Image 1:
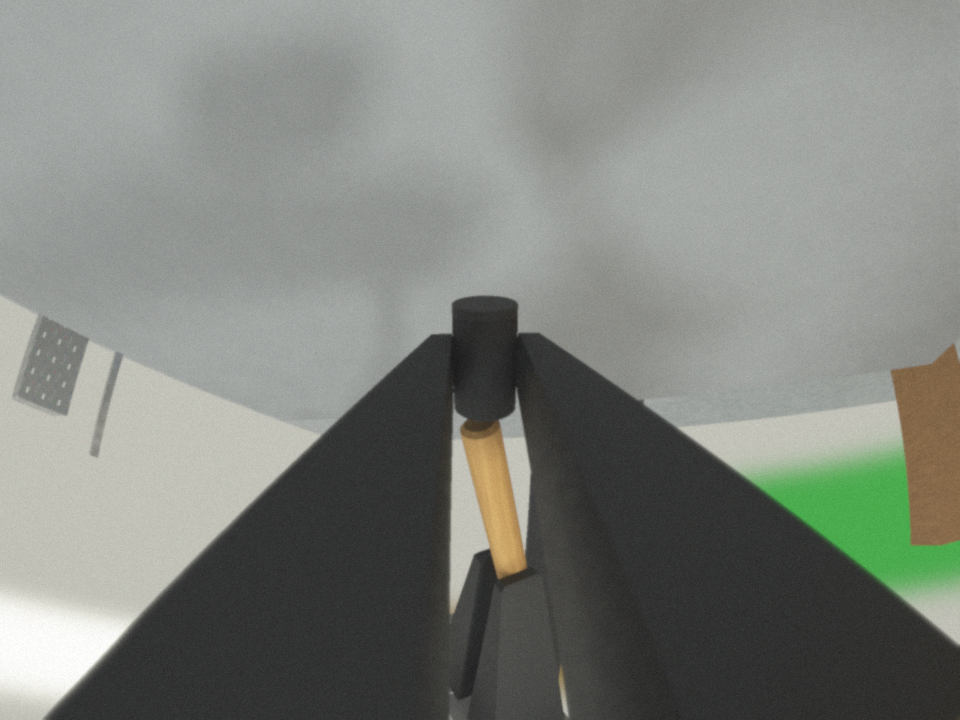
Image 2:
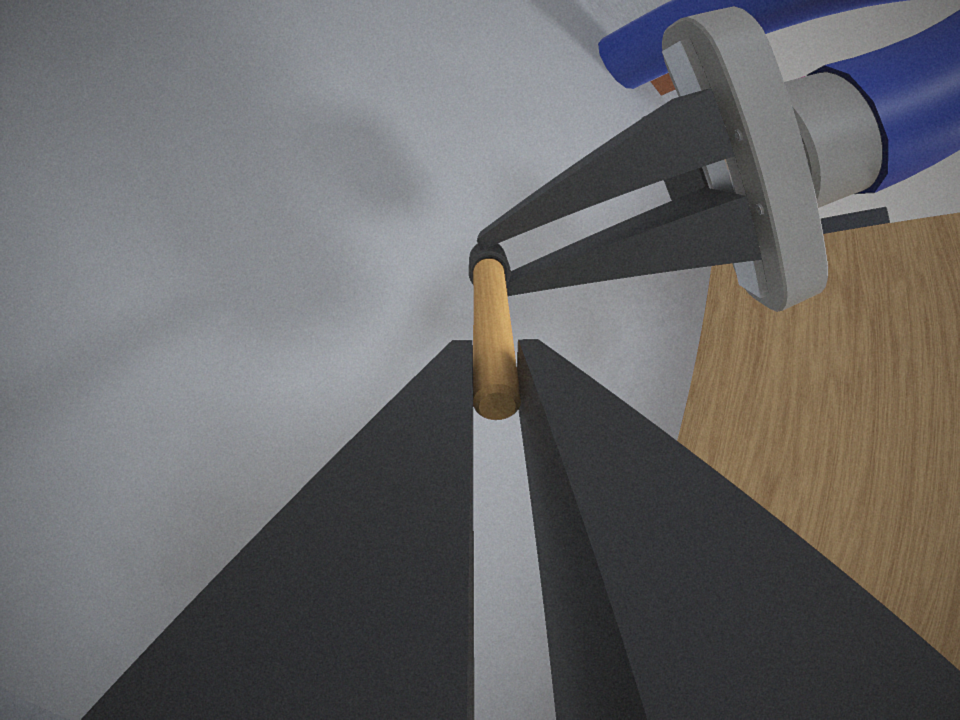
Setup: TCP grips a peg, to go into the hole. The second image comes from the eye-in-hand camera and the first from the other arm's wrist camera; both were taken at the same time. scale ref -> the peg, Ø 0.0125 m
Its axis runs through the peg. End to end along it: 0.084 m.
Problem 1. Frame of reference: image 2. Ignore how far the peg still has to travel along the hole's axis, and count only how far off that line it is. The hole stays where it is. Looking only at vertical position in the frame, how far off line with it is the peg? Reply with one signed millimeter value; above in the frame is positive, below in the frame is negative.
+1.7 mm
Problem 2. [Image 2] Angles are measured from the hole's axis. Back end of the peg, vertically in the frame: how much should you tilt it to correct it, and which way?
11.2°, up
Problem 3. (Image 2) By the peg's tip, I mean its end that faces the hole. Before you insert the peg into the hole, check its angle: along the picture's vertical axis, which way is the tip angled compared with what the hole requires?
Up
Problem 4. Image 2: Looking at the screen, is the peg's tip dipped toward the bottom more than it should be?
No
